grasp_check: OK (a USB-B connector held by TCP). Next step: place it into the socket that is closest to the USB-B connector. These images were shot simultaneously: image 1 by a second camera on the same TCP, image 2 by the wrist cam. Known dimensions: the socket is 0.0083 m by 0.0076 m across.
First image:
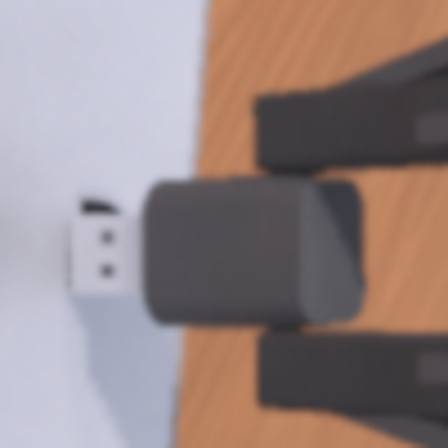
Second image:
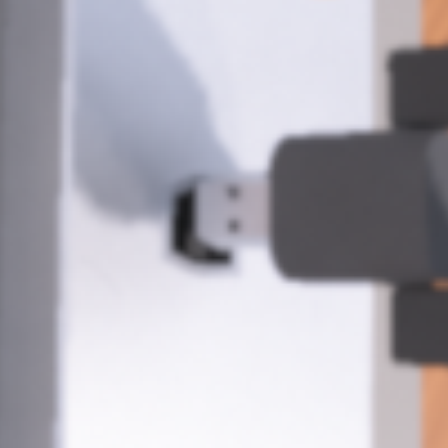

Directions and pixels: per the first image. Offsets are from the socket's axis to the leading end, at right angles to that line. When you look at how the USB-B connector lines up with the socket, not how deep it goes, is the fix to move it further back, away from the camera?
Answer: Yes
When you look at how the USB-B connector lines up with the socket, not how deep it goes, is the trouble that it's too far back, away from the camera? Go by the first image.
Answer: No
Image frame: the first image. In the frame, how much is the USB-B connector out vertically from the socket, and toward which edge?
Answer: 2 mm, toward the bottom edge
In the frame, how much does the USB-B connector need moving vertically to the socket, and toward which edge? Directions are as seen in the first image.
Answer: 2 mm, toward the top edge
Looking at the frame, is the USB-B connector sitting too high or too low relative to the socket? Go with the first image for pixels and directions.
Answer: Too low
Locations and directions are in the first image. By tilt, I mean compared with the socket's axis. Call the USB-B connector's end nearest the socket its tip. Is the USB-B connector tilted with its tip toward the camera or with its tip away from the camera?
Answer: It's tilted 8° with its tip away from the camera.
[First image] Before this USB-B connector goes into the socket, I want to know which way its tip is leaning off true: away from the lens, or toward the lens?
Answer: Away from the lens
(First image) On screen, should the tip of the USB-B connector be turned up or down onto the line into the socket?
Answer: up
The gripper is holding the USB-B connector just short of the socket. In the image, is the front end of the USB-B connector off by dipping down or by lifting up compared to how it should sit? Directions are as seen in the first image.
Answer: down
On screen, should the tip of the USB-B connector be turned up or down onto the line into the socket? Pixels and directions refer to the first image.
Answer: up
